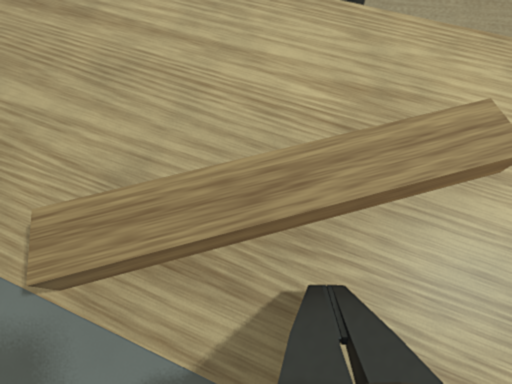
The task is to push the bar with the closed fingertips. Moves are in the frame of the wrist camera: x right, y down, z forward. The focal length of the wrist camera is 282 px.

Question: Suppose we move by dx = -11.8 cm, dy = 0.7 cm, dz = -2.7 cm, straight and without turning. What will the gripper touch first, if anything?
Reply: Nothing
